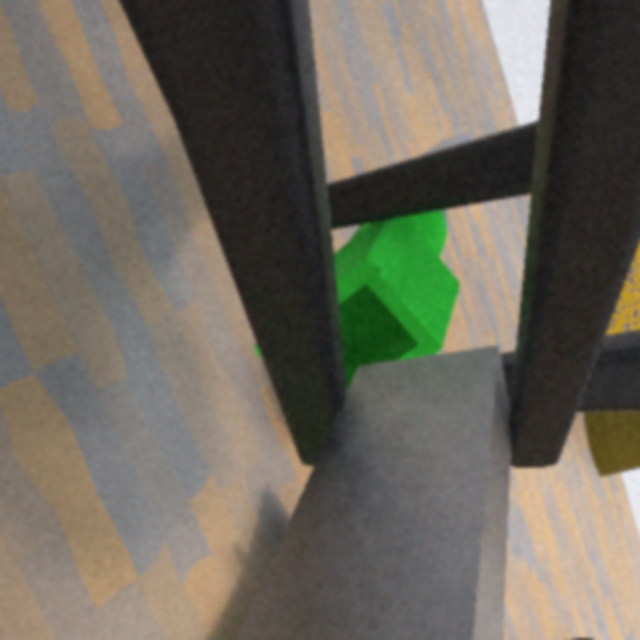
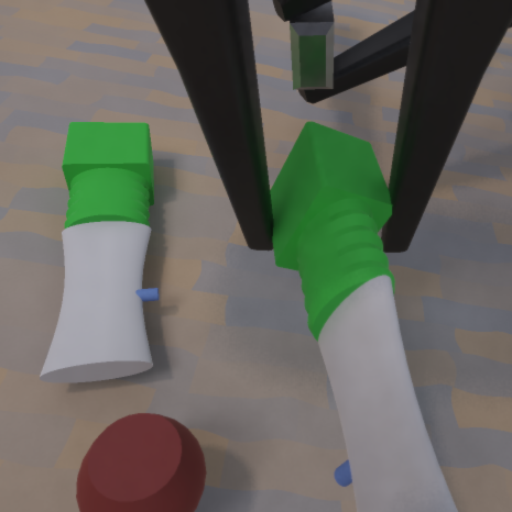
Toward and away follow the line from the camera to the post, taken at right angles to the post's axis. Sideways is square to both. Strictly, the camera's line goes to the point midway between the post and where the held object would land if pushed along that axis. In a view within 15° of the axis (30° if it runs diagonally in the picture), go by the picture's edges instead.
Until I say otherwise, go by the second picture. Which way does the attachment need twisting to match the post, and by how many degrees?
Counterclockwise, 28°
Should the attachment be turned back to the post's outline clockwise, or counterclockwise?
counterclockwise
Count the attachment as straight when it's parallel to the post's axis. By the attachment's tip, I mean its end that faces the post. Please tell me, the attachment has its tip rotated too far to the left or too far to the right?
Too far to the left.
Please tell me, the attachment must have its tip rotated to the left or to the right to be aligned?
To the right.
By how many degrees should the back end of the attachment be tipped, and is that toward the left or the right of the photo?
7°, toward the left.
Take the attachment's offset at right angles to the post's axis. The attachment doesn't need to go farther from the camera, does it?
No, it doesn't.
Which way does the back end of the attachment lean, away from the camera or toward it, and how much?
Toward the camera, 4 degrees.
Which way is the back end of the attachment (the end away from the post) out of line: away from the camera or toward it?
Toward it
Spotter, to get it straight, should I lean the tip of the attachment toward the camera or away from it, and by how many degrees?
Toward the camera, 4°
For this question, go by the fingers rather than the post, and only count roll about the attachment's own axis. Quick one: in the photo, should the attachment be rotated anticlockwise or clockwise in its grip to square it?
It should be rotated anticlockwise in its grip.
